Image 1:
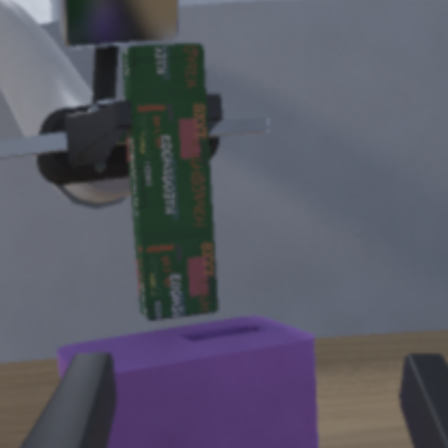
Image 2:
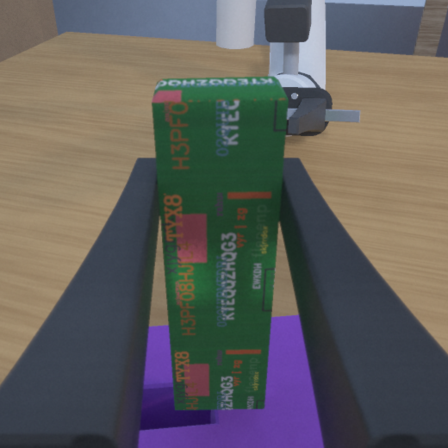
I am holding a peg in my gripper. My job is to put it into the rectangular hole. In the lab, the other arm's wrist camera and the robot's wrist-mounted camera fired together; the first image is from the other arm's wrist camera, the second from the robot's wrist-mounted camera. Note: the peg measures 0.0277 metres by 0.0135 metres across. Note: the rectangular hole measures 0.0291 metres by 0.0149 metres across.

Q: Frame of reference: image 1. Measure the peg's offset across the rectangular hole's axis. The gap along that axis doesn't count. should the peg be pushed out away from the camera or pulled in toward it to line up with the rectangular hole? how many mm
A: pushed out away from the camera, 2.3 mm

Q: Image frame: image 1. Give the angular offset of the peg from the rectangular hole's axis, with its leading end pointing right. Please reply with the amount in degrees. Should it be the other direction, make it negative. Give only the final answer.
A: -1.2

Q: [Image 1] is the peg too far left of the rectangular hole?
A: yes

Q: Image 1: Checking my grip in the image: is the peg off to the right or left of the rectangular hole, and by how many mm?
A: Left, 16.0 mm

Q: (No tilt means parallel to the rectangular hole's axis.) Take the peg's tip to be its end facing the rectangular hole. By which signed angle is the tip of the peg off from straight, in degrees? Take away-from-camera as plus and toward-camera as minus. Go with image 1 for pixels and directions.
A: +2.1°

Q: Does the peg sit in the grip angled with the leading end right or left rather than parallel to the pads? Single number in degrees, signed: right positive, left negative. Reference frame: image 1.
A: -1.3

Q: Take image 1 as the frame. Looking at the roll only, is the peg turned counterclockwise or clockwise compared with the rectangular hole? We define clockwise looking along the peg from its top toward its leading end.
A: clockwise

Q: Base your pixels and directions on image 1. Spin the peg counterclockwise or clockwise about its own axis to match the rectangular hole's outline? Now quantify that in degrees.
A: counterclockwise, 5.1°

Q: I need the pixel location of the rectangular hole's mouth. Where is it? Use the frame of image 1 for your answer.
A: (222, 331)

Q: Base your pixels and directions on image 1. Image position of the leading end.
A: (179, 314)

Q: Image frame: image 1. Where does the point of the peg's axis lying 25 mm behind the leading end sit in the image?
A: (174, 249)

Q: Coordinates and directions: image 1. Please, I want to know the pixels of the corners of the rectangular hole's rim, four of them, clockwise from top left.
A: (180, 334), (248, 323), (264, 329), (193, 340)

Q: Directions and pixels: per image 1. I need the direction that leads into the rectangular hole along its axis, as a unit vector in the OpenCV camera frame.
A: [0.08, 0.95, 0.30]

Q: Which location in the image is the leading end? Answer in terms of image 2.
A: (218, 392)

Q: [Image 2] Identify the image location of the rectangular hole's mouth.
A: (170, 404)

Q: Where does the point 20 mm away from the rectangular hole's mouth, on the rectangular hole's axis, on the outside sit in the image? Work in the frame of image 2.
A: (167, 366)

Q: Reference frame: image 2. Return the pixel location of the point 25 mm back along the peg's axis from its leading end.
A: (218, 338)

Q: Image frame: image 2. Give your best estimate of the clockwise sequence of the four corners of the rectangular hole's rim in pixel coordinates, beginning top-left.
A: (128, 388), (211, 381), (216, 421), (126, 430)

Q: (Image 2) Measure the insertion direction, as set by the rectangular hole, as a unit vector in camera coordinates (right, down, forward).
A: [0.01, 0.85, 0.53]

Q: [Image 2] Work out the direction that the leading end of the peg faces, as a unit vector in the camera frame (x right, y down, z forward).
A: [0.02, 0.87, 0.50]

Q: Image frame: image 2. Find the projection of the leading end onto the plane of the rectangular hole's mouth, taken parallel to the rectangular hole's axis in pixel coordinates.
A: (218, 409)

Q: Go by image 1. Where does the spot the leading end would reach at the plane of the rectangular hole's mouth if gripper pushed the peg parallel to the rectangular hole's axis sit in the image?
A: (181, 336)

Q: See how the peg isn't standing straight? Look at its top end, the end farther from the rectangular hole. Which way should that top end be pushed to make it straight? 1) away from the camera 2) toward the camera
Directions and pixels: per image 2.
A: 2
